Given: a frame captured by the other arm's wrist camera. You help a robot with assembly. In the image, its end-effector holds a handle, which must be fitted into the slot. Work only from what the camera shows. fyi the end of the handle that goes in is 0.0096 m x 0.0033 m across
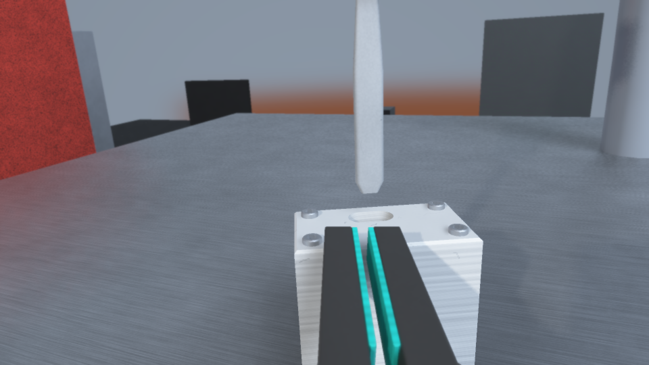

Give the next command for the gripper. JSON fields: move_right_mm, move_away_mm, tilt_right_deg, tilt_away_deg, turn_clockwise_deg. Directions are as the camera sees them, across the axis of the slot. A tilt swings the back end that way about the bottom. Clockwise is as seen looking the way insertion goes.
{"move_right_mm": 0.3, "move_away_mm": -1.9, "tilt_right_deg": 0, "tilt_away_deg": 0, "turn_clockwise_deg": 0}

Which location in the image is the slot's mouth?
(370, 216)

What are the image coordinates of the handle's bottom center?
(369, 192)

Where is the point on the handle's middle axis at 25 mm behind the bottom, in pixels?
(368, 119)

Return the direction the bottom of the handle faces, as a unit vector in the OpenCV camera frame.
[0.05, 0.96, 0.29]

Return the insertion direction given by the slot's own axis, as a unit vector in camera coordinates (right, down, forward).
[0.05, 0.96, 0.29]

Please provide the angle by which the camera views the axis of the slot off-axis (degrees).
67.9

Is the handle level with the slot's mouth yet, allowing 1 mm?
No

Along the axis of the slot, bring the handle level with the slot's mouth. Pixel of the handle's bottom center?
(369, 214)
